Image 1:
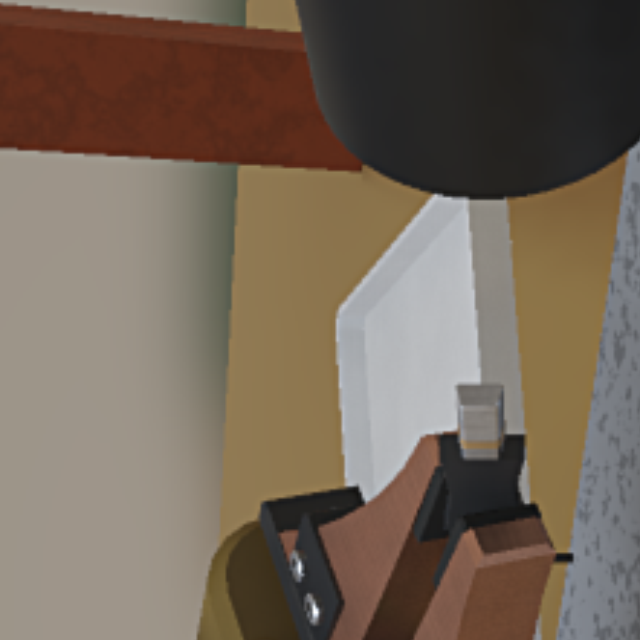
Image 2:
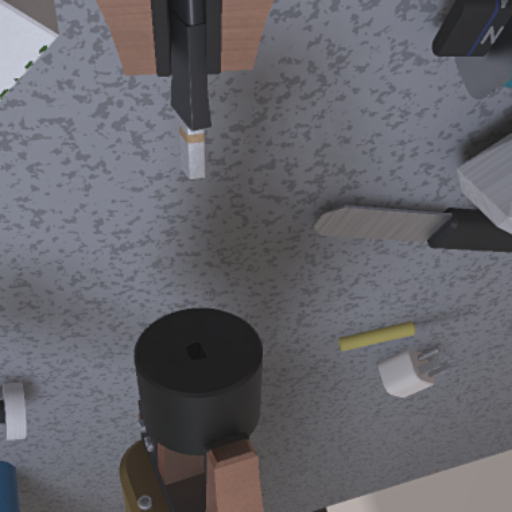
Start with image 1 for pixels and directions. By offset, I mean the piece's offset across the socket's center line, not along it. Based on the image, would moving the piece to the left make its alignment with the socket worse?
Yes

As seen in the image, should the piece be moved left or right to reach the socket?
Right

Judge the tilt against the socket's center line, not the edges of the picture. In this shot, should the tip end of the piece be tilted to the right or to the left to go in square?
It should be tilted to the left.
